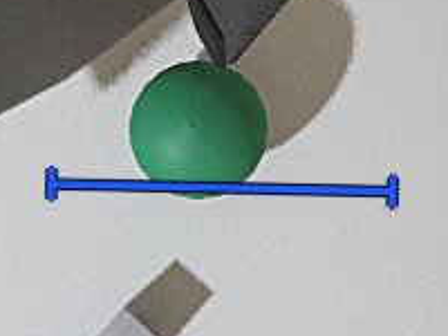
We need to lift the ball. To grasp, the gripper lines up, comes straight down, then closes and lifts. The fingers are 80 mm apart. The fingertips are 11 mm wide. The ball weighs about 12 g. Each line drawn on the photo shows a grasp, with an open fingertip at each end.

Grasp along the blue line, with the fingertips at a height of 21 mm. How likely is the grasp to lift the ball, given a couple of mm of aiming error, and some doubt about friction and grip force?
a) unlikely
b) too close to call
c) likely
a
